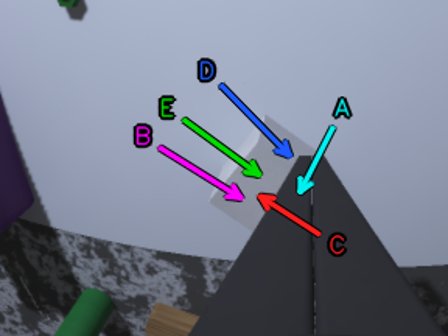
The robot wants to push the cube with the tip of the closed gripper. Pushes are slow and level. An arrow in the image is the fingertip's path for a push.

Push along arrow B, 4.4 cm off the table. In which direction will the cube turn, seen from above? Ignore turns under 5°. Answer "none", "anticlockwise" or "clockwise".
anticlockwise
